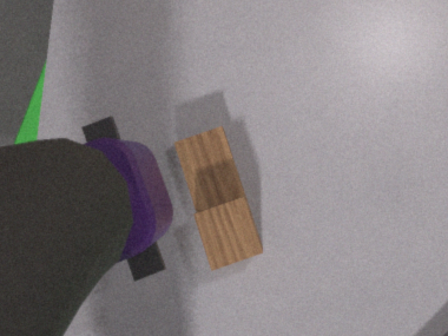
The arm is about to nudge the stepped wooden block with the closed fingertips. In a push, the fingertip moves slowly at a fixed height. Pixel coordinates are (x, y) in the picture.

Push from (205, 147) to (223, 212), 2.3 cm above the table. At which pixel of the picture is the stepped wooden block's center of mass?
(221, 205)

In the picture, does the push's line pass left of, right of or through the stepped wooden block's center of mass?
Through it

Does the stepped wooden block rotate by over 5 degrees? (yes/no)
no
